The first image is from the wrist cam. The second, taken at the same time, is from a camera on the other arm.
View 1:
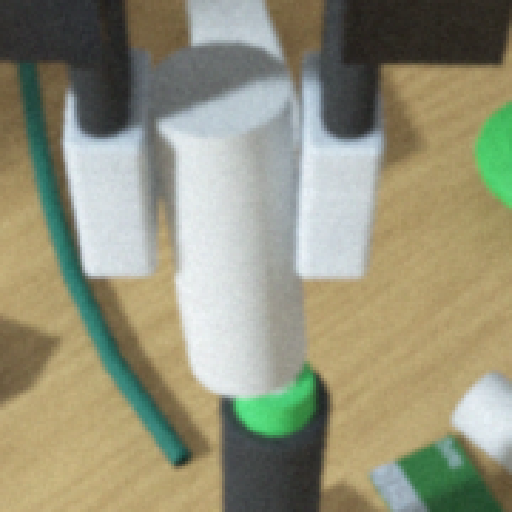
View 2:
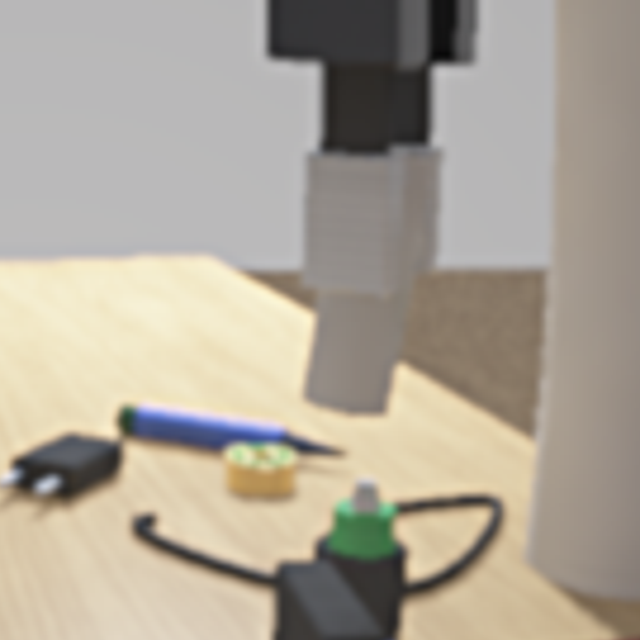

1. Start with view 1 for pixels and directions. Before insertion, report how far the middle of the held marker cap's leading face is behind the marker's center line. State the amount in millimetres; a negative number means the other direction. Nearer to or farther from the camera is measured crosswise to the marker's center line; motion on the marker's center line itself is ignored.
-7
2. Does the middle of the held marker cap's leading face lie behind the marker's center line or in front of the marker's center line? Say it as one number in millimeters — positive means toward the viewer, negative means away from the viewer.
7
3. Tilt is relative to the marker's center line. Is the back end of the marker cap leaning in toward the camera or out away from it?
away
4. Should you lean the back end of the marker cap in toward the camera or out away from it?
toward
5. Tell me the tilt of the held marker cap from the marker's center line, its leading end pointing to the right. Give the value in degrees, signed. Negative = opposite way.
5
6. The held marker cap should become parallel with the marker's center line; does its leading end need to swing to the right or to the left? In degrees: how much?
5° left
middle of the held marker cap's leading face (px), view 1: (248, 352)
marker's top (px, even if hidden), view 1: (277, 359)
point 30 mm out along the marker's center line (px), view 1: (282, 240)
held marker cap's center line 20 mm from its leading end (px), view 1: (237, 257)
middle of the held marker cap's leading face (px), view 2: (344, 405)
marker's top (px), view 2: (366, 481)
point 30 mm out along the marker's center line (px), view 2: (376, 323)
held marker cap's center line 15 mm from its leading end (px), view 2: (358, 328)
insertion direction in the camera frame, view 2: [0.01, 0.94, 0.33]
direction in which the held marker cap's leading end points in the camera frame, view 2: [-0.12, 0.94, 0.32]
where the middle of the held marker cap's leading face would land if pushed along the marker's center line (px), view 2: (340, 468)
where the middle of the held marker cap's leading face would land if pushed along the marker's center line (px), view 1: (248, 396)
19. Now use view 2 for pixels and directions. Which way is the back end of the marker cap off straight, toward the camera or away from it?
Away from the camera, by 3°.
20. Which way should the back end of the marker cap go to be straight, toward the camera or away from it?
Toward the camera, by 3°.
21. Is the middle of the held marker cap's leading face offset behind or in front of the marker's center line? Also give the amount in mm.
6 mm behind
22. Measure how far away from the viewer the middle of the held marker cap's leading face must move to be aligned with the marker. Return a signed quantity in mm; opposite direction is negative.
-6
